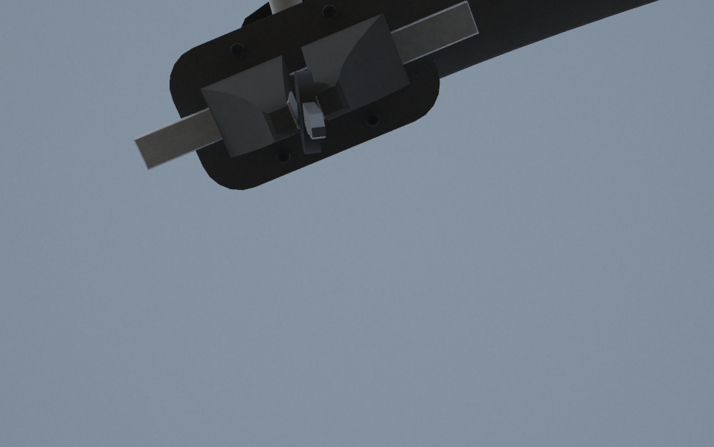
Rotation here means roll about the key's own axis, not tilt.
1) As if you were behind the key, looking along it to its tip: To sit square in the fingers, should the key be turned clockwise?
yes
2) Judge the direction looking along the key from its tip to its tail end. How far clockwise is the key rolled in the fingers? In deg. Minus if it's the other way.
16
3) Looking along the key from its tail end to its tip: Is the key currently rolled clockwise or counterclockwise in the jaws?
counterclockwise
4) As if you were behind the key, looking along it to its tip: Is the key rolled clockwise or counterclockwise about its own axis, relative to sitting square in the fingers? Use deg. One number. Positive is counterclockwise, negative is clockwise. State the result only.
16
